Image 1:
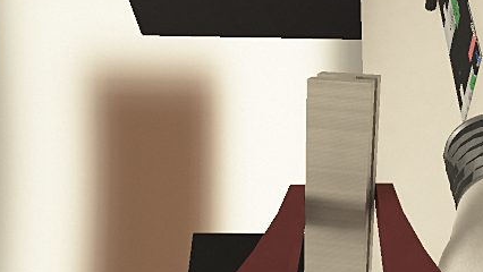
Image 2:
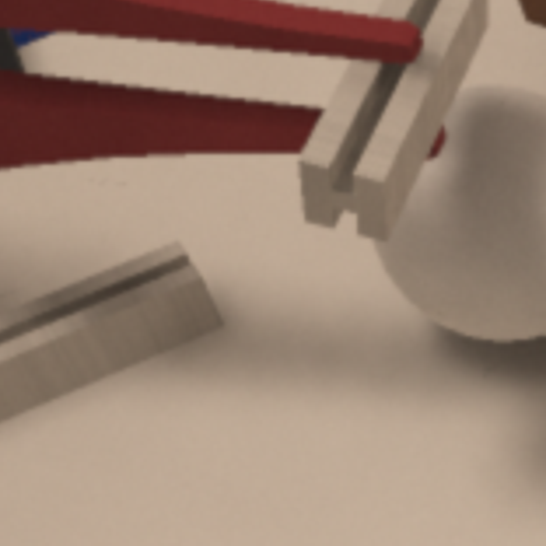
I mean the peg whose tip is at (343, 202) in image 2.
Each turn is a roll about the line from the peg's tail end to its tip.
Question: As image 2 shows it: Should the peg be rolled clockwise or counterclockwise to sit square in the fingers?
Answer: counterclockwise

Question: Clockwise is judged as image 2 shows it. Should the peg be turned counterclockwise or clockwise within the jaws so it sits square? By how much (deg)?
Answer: counterclockwise, 11.5°

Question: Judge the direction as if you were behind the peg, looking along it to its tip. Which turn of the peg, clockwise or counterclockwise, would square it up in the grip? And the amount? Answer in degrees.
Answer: clockwise, 11.5°

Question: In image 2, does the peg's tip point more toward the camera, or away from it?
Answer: toward
